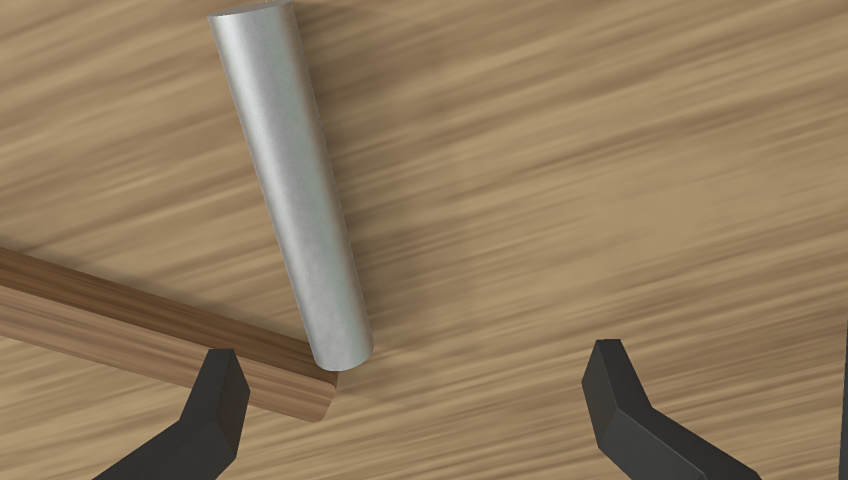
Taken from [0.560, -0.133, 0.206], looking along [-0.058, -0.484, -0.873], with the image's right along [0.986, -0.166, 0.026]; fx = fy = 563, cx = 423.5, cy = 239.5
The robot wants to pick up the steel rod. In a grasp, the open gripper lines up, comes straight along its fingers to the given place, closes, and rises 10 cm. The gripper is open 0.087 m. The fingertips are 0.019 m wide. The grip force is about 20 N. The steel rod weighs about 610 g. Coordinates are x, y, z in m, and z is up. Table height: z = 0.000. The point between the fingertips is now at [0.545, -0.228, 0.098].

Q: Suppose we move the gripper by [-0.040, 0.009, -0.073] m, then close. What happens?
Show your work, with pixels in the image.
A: Open fingertips: [179, 227] and [420, 222]
Their height above the table: 0.024 m
Way in: clear.
The fingers overlap it by 0.005 m from their tips.
They meet a corner or a slope.
That's too steep for friction to hold.
Answer: It slips out of the fingers as they lift.

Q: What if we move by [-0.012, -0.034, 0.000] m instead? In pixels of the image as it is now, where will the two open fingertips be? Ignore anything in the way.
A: [241, 467] and [550, 458]
